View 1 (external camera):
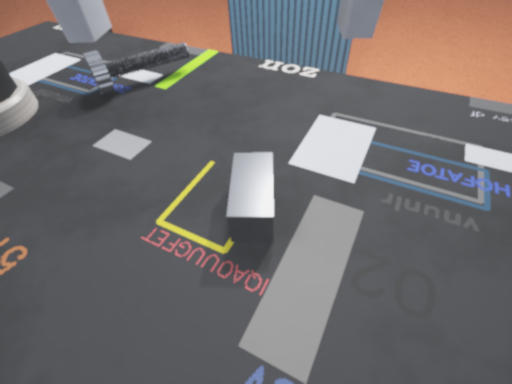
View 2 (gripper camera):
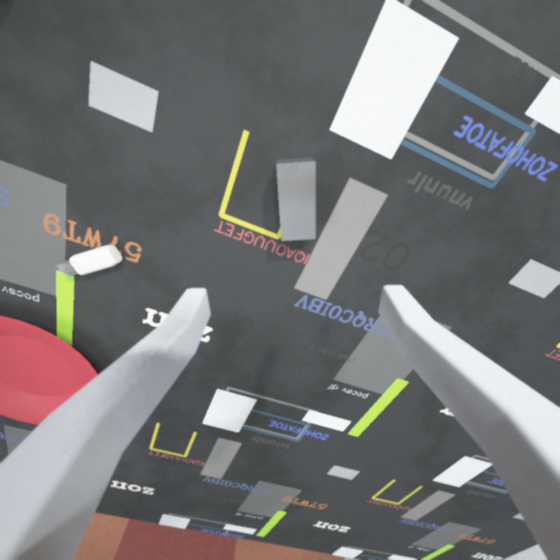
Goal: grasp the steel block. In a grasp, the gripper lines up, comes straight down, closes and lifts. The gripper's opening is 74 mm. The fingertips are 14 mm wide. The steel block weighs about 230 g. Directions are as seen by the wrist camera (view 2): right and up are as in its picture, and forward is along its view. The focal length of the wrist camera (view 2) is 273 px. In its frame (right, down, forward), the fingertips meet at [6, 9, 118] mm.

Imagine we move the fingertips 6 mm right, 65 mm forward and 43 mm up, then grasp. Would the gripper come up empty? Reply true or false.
true

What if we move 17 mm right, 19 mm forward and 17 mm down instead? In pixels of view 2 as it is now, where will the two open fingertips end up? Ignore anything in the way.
[252, 334] and [401, 332]

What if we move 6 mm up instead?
[208, 288] and [380, 285]

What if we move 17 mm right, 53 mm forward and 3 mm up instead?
[257, 291] and [376, 289]

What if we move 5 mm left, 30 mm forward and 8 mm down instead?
[214, 313] and [351, 311]

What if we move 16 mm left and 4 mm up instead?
[172, 293] and [344, 290]

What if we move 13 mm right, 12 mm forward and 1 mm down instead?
[242, 302] and [398, 300]

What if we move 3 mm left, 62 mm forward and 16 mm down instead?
[228, 319] and [340, 317]

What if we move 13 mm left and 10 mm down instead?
[178, 325] and [350, 323]
